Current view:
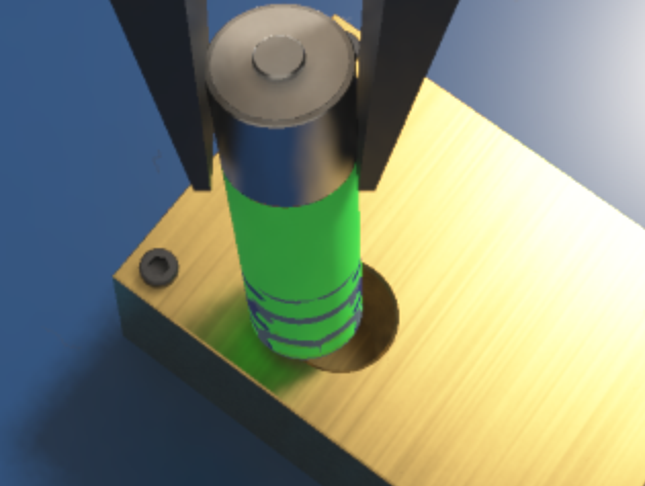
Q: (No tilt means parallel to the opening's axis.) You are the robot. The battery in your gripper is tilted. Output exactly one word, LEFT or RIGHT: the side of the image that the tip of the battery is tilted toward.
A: RIGHT
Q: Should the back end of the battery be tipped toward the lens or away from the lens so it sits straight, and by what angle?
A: Toward the lens, 7°
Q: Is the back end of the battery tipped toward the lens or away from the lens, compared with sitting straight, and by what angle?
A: Away from the lens, 7°
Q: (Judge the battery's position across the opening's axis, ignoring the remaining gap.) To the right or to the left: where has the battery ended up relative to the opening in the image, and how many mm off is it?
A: To the left, 5 mm
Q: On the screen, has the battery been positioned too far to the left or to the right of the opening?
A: It has been positioned too far to the left.
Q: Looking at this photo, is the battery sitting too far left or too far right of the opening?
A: It's sitting too far left.
